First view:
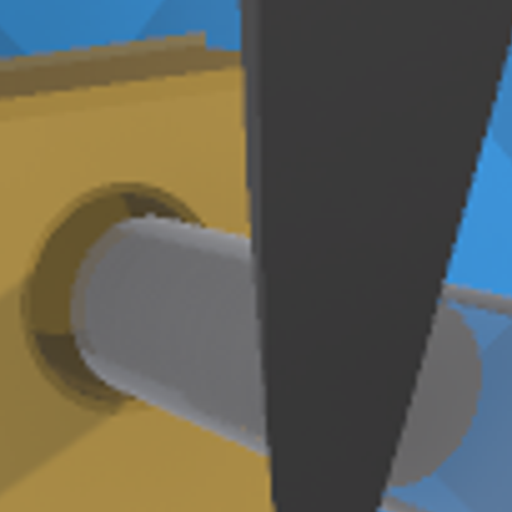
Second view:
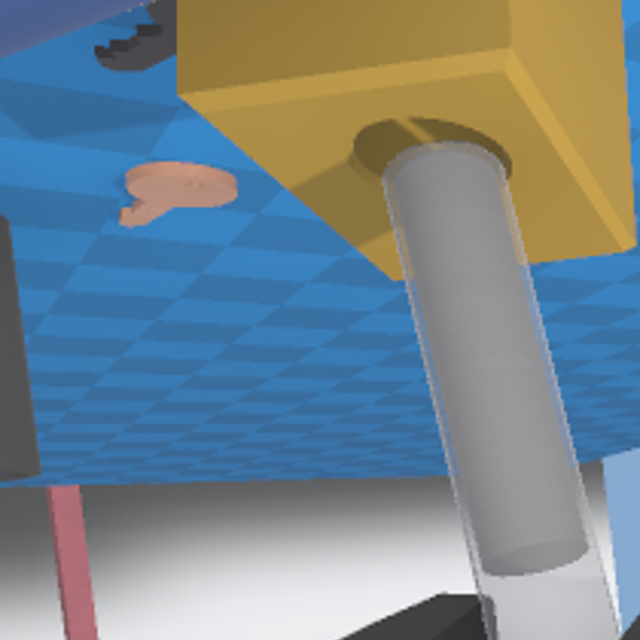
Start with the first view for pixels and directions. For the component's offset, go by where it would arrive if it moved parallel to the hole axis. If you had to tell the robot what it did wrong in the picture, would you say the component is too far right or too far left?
I'd say it's too far right.

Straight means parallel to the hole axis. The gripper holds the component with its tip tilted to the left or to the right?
The tip is tilted to the left.
